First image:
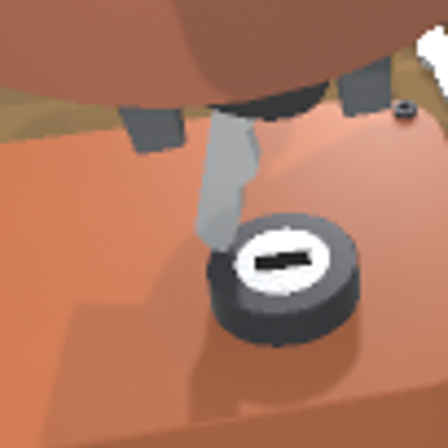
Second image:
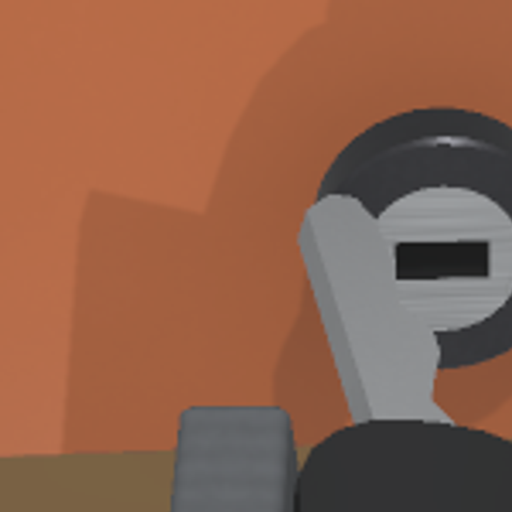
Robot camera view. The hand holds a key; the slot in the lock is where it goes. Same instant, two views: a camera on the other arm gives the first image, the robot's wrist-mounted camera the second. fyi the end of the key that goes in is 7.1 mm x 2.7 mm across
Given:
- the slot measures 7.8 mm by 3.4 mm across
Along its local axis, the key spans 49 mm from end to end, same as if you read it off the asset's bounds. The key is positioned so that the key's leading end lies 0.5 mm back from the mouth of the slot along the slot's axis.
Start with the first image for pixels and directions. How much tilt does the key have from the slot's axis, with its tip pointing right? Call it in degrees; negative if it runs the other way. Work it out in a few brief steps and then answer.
Tip at [219, 243]
20 mm back along its center line: [234, 149]
If it were straight, that would be at [205, 137]
The difference has a component of 27.7 px right
At about 7.61 px/mm, that's 27.7 / 7.61 = 3.6 mm
Its back end leans asin(3.6 / 20) = 10° that way, so its tip points left
So: -10

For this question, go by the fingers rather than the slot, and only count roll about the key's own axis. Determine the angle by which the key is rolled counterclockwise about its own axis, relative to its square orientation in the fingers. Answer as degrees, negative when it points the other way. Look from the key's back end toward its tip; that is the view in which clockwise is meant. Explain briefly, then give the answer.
Across its tip, its midline runs from [212, 241] to [226, 244]
Square in the fingers, that would run from [211, 243] to [227, 243]
So it's rolled about 19° clockwise
So: -19

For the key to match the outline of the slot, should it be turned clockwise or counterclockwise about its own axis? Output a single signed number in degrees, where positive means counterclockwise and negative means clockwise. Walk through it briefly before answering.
Across its tip, its midline runs from [212, 241] to [226, 244]
Matched to the slot, that would run from [211, 243] to [227, 243]
So it's rolled about 17° clockwise
So: 17

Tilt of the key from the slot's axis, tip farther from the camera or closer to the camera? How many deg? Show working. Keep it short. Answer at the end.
If it were straight, the key would be seen about 47° from end-on
It's seen about 40° from end-on
Its back end leans 47 - 40 = 7° closer to the camera, so its tip points farther from the camera
So: Farther, 7°

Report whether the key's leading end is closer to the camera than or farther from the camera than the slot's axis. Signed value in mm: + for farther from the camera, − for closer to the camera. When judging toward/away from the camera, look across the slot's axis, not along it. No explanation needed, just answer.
4.8

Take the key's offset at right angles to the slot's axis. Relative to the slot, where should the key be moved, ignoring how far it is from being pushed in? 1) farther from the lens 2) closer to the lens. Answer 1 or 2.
2

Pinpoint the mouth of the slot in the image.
[282, 260]

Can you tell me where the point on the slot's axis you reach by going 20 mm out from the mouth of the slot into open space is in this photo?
[272, 154]

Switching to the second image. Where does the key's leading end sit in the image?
[338, 210]

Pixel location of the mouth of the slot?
[442, 260]

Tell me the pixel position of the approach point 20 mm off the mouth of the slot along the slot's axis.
[459, 388]

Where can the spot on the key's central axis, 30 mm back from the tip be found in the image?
[424, 458]

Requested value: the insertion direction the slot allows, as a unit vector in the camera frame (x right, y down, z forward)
[-0.07, -0.53, 0.84]

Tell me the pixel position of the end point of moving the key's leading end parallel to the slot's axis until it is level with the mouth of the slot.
[338, 207]

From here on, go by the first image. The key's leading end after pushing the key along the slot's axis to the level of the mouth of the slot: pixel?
[219, 245]

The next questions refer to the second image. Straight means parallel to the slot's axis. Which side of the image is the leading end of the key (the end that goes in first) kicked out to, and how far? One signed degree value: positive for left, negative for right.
10°

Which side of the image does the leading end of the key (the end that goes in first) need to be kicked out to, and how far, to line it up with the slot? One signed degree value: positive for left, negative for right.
-10°
